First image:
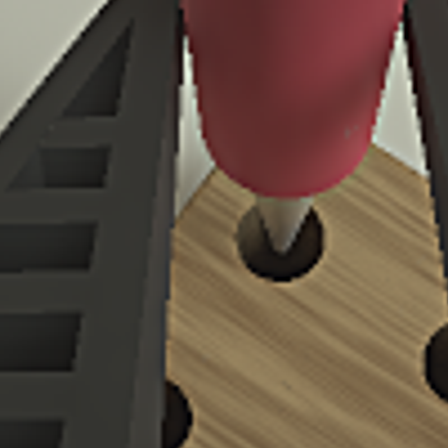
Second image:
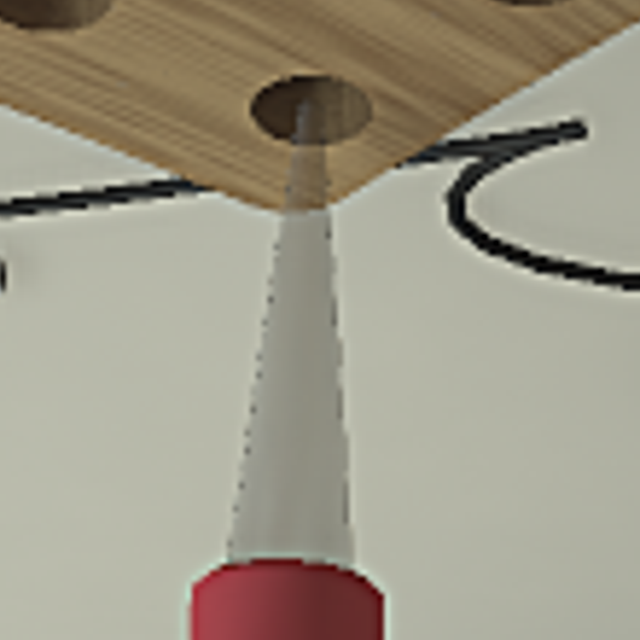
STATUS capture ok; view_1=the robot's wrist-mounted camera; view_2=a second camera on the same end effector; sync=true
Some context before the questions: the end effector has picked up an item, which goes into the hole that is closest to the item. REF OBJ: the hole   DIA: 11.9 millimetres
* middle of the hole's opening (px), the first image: (280, 238)
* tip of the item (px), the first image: (281, 244)
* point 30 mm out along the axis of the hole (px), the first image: (276, 182)
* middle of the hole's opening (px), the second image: (311, 111)
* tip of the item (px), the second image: (311, 108)
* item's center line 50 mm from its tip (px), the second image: (288, 593)
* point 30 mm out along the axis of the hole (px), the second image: (308, 378)
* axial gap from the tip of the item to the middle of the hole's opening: 0.2 mm
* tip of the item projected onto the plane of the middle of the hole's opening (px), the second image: (311, 106)
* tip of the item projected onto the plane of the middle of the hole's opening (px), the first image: (281, 244)
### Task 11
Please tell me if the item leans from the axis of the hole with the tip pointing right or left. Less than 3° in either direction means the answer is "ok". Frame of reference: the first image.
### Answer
ok
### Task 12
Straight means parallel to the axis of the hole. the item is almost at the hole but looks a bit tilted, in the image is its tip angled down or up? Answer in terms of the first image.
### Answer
its tip is angled down.
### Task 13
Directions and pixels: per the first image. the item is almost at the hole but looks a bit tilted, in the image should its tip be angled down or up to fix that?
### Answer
its tip should be angled up.
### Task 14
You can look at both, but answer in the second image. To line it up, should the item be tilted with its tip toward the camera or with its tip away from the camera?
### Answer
Tilt it 2° with its tip away from the camera.
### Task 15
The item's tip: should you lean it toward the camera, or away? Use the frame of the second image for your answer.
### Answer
away
